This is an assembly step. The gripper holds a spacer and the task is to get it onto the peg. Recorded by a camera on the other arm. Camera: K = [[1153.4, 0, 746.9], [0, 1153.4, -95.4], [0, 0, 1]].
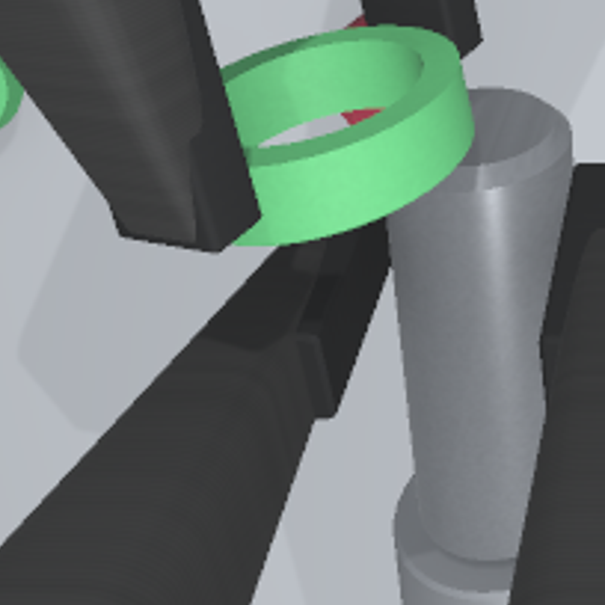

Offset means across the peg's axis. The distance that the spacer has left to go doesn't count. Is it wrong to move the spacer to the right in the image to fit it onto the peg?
No
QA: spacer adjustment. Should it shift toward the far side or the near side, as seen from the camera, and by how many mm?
Far side, 6.6 mm
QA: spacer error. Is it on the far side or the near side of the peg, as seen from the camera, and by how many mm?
Near side, 6.6 mm
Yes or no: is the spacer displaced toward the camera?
Yes
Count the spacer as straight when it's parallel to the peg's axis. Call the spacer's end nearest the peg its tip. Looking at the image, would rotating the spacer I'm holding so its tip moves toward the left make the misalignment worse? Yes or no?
No
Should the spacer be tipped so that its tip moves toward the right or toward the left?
Its tip should move toward the left.
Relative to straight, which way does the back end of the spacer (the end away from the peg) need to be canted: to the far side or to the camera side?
Camera side
